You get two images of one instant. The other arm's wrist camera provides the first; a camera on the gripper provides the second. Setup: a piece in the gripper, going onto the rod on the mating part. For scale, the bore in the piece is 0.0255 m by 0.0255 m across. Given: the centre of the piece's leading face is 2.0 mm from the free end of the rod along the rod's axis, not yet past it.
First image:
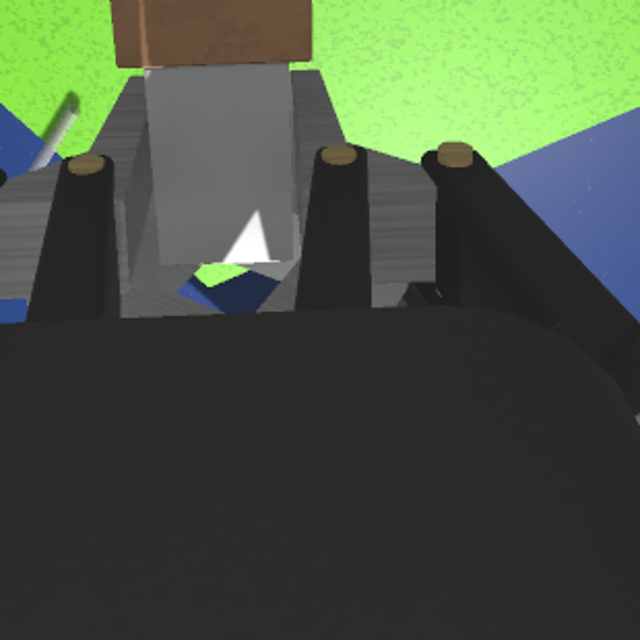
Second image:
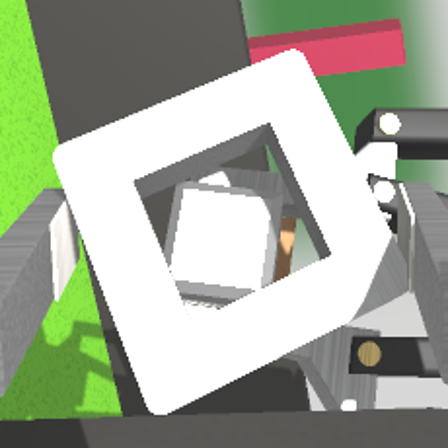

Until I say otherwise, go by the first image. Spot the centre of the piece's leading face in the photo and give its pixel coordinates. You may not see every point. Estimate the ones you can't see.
[224, 246]
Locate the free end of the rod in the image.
[229, 228]
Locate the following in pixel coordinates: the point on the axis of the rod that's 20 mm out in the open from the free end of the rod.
[234, 320]
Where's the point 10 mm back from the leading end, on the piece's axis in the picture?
[228, 294]
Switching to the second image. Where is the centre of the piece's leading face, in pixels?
[232, 232]
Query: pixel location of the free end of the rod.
[221, 238]
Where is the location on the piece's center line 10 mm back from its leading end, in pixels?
[232, 223]
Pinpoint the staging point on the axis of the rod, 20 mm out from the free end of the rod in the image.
[215, 216]
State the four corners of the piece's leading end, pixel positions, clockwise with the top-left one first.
[64, 170], [293, 74], [401, 295], [160, 417]
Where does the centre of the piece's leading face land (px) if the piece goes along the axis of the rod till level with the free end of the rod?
[232, 234]
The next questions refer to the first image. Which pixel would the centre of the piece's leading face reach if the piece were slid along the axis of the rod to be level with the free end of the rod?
[223, 236]
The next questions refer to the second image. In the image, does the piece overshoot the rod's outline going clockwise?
No.
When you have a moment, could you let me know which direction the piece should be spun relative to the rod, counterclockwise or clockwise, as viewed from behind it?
Clockwise
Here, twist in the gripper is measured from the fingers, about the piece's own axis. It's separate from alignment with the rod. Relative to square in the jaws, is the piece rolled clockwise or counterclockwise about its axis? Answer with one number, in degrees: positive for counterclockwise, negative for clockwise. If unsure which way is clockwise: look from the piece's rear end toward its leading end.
24
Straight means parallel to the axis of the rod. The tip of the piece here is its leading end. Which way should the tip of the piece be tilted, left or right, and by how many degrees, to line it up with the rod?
Right, 2 degrees
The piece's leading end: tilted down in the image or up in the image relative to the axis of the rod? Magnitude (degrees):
2° up
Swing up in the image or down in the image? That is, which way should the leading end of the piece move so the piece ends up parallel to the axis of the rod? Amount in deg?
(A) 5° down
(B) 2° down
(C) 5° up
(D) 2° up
B
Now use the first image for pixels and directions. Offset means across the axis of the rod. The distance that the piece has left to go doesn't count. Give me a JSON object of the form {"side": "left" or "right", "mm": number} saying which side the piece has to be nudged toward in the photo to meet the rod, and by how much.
{"side": "right", "mm": 1}
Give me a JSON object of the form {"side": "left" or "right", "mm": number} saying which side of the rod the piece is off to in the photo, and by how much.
{"side": "left", "mm": 1}
